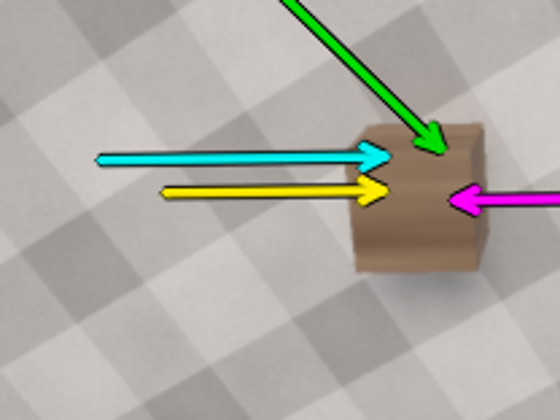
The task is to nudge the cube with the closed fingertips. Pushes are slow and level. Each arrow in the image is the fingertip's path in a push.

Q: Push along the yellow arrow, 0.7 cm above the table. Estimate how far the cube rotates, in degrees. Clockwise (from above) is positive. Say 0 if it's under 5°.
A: 0
